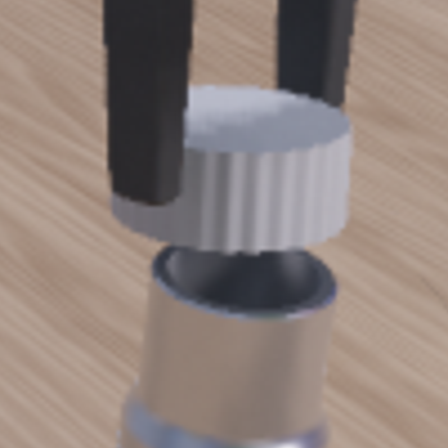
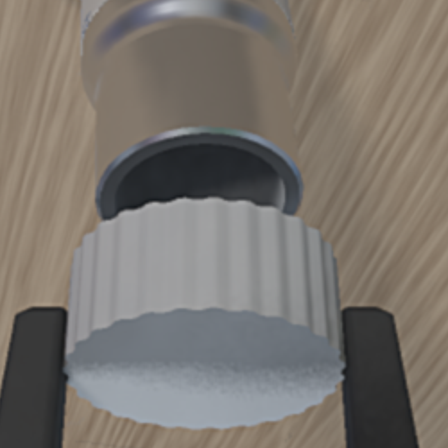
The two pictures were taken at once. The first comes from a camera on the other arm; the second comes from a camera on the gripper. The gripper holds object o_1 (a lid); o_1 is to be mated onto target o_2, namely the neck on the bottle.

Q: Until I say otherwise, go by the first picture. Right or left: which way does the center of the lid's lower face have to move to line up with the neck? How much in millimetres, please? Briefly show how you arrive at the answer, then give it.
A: Leading end at (228,213), neck at (244,272)
Gap along the axis ≈ 7.4 mm
Pushed straight on, it lands at (221,262)
Its miss has a component of 24.2 px left
Scale that way ≈ 7.45 px/mm
Offset = 24.2 / 7.45 = 3.2 mm
Final answer: Right, 3.2 mm
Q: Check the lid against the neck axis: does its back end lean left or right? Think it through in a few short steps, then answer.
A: Leading end at (228,213)
10 mm back along its center line: (231,141)
If it were straight, that would be at (236,145)
The difference has a component of 5.2 px left
At about 7.58 px/mm, that's 5.2 / 7.58 = 0.7 mm
Its back end leans asin(0.7 / 10) = 4° that way, so its leading end points right
Final answer: Left
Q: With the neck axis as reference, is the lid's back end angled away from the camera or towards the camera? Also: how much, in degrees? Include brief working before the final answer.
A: If it were straight, the lid would be seen about 65° from end-on
It's seen about 72° from end-on
Its back end leans 72 - 65 = 7° away from the camera, so its leading end points towards the camera
Final answer: Away, 7°
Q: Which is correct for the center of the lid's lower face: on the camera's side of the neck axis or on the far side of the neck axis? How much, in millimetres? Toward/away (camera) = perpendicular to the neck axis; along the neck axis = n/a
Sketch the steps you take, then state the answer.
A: The first picture: leading end at (228,213), neck at (244,272)
The second picture: leading end at (204,270), neck at (200,202)
Let g be the gap along the axis, d the offset away from the first picture's camera, and s the offset to the right in the first picture
s ≈ -3.2 mm
In the first picture it looks 7.5 mm out along the axis: 0.89 g + 0.45 d = 7.5
In the second picture it looks -0.1 mm across the axis (right is positive): -0.87 d - 0.5 s = -0.1
Solving: g = 7.4 mm, d = 2.0 mm
Final answer: Far side, 2.0 mm
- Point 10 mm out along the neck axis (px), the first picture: (253,205)
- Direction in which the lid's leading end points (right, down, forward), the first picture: [-0.03, 0.95, 0.30]
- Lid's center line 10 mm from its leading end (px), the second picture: (204,347)
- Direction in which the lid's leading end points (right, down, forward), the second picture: [0.00, -0.80, 0.60]
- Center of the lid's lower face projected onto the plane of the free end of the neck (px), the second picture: (200,222)
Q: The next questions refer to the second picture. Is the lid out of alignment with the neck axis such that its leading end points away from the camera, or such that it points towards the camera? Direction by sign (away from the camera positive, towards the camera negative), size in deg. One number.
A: -7
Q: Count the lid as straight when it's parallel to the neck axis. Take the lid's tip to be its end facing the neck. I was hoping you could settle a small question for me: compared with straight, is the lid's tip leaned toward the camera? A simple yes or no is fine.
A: Yes
